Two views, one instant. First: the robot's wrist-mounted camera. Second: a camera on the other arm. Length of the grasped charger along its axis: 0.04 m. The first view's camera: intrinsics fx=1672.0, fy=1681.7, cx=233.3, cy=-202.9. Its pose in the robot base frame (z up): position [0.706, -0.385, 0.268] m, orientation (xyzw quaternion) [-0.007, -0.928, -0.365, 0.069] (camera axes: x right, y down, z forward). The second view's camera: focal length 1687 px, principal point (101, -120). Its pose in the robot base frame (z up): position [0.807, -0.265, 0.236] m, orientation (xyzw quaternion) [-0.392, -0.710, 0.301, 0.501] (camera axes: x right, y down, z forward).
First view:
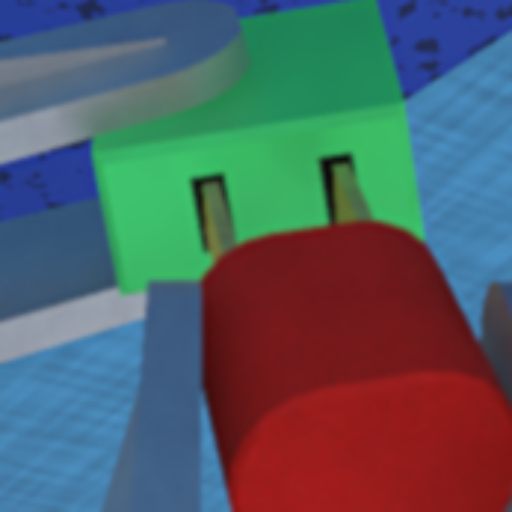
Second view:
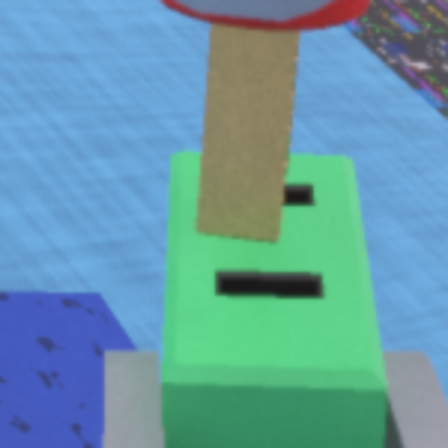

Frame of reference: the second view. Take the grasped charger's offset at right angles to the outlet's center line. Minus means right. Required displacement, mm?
-1.9 mm
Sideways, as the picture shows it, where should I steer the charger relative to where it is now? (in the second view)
Further right
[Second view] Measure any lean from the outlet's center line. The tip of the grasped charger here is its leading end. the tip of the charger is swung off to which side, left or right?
left
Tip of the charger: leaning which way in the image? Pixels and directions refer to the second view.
Left
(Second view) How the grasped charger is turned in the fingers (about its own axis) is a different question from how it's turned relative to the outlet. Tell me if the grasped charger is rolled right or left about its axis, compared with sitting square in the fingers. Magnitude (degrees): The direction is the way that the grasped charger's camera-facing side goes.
Right, 4 degrees
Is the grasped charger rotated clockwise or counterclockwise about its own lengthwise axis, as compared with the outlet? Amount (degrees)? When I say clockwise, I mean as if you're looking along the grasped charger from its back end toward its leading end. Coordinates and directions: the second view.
Clockwise, 6 degrees
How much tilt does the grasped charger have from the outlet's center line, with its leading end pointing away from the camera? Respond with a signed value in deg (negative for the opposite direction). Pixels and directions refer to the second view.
-8
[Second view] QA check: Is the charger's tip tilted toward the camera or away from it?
The tip is tilted 8° toward the camera.
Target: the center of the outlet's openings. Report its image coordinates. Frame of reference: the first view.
(277, 202)
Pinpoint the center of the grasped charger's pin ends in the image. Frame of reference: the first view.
(277, 201)
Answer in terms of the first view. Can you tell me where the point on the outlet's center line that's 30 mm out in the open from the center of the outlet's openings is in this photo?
(294, 385)
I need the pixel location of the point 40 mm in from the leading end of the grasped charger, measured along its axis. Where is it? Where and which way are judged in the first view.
(379, 479)
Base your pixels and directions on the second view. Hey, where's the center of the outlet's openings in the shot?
(266, 237)
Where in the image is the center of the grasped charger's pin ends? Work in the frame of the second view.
(243, 201)
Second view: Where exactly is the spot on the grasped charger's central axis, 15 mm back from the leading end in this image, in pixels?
(258, 21)
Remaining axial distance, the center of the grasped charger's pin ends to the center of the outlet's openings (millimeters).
3.1 mm
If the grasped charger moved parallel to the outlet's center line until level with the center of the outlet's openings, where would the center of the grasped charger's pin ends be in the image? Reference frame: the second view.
(242, 235)
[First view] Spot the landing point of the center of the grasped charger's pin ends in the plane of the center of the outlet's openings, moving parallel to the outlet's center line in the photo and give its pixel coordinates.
(275, 185)
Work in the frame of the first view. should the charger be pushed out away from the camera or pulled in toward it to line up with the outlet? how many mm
pushed out away from the camera, 1.9 mm
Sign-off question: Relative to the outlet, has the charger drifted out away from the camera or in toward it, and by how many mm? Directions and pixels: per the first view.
In toward the camera, 1.9 mm
